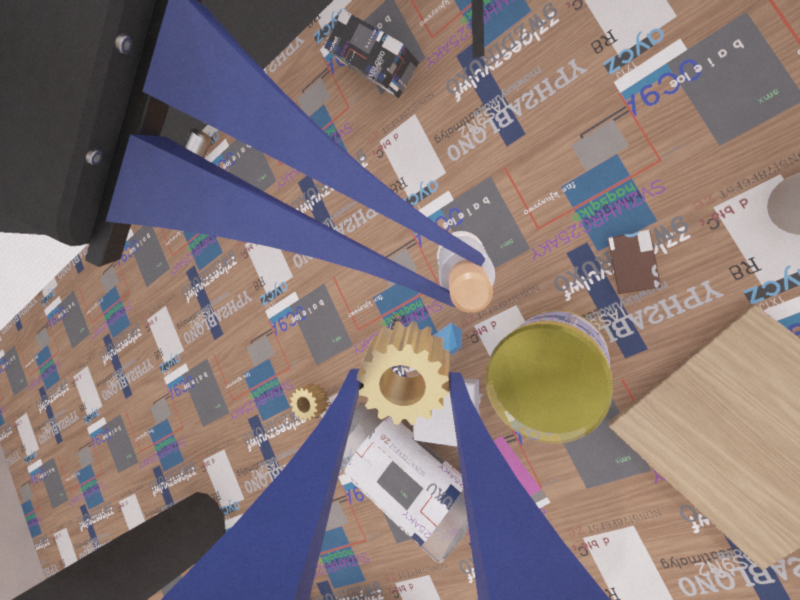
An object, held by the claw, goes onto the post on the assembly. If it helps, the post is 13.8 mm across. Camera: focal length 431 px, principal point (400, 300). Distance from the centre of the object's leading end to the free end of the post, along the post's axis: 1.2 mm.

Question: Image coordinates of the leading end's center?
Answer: (408, 359)
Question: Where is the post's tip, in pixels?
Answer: (471, 294)
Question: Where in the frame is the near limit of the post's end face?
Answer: (471, 278)
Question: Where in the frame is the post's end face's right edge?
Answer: (488, 293)
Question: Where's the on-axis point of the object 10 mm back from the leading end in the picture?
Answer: (404, 373)
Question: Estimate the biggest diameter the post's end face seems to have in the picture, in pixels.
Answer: 34
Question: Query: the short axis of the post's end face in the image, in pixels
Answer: 31
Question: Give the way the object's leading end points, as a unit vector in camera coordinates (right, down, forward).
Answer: [0.12, -0.34, 0.93]
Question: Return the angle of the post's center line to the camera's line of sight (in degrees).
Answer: 18
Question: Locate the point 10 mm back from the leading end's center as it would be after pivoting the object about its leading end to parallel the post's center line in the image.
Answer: (406, 373)
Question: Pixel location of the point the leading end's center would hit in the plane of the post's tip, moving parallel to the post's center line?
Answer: (408, 357)
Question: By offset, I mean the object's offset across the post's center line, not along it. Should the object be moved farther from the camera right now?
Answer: No
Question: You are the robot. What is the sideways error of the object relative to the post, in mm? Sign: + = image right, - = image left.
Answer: -22 mm
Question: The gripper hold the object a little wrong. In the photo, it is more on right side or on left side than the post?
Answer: Left side
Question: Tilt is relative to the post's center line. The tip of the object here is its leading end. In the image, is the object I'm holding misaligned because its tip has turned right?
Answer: Yes
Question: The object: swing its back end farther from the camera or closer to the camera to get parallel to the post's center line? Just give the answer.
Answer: closer
